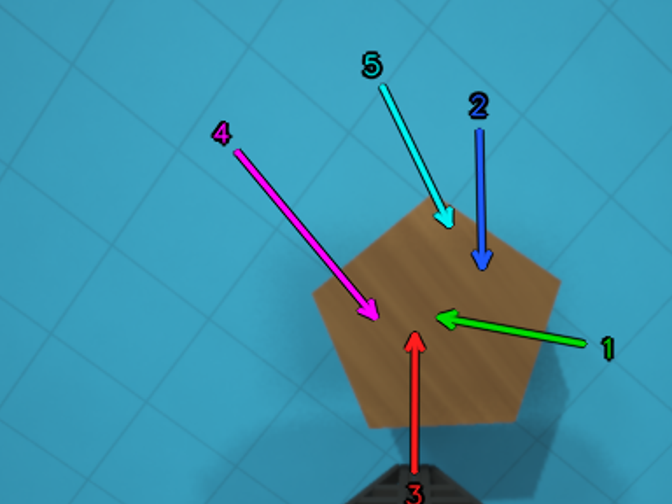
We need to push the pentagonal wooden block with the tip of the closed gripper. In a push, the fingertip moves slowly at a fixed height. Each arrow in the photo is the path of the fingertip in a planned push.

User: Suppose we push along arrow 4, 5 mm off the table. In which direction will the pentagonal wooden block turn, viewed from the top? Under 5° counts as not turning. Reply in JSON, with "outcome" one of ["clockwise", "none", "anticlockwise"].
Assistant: {"outcome": "anticlockwise"}
